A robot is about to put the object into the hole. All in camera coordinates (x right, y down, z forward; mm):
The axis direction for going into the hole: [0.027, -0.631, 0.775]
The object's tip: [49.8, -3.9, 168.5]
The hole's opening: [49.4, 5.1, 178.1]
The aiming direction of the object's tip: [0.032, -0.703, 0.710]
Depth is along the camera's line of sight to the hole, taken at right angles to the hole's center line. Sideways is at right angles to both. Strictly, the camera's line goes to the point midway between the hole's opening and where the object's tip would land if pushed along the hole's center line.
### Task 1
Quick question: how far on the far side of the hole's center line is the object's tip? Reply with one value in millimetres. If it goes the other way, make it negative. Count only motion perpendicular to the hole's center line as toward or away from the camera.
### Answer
-12

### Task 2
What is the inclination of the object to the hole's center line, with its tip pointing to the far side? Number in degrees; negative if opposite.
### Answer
-5

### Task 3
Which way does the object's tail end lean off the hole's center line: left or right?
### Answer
Left

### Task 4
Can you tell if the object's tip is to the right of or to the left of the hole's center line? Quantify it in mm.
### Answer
Right, 6 mm
